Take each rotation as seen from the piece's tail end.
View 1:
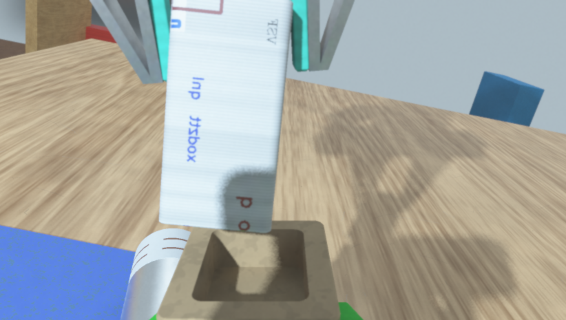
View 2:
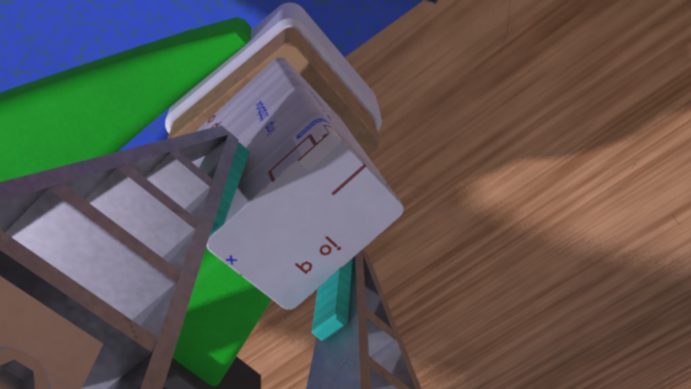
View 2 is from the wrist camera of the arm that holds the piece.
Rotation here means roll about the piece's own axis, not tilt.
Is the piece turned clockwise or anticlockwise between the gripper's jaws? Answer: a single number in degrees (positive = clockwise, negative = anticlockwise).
+3.4
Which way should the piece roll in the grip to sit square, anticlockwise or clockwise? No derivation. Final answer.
anticlockwise
